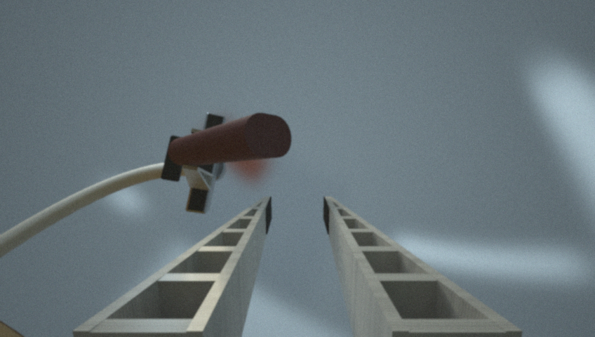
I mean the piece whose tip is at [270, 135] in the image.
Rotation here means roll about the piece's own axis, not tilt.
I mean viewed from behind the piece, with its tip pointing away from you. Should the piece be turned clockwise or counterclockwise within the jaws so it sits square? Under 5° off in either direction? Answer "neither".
counterclockwise

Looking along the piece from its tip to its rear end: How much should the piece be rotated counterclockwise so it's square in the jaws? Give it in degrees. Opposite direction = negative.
-13

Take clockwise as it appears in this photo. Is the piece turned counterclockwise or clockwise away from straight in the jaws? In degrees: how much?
13° counterclockwise

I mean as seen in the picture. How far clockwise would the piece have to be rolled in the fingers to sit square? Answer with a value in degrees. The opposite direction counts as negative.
+13
